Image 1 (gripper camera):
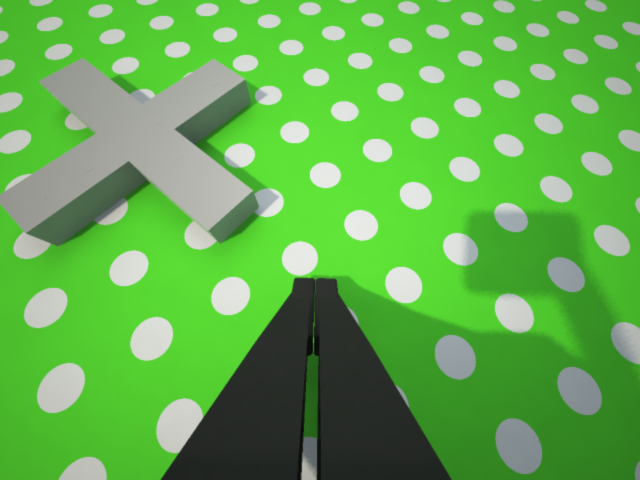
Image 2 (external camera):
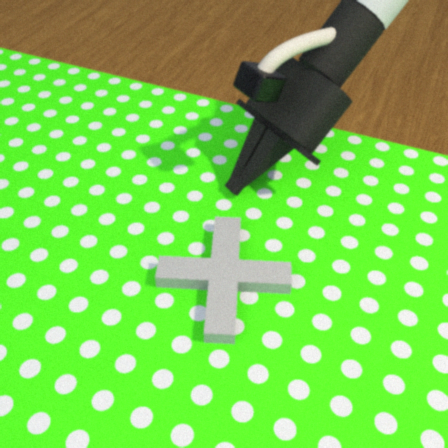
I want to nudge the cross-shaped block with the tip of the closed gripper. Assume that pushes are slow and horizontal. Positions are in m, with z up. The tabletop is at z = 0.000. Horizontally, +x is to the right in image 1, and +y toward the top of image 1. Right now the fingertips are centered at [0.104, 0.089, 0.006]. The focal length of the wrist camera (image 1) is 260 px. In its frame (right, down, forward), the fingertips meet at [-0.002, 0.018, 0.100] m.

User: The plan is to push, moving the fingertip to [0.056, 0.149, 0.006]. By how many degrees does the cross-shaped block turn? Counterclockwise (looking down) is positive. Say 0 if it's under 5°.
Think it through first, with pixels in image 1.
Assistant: The push goes from [315, 286] to [214, 158].
In image 1, it goes mostly up.
The center of mass is at [144, 141].
The push's line passes right of the center of mass.
Pushing up, right of the center of mass, turns it counterclockwise.
Answer: 10

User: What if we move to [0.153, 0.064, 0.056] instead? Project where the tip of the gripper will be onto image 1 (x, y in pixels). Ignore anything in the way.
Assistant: [604, 367]

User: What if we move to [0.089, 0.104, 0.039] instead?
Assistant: [264, 207]

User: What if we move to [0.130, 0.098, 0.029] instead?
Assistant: [397, 240]

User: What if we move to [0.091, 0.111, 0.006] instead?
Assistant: [286, 232]

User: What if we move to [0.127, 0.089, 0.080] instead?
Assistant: [509, 156]

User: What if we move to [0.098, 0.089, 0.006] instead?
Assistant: [299, 286]
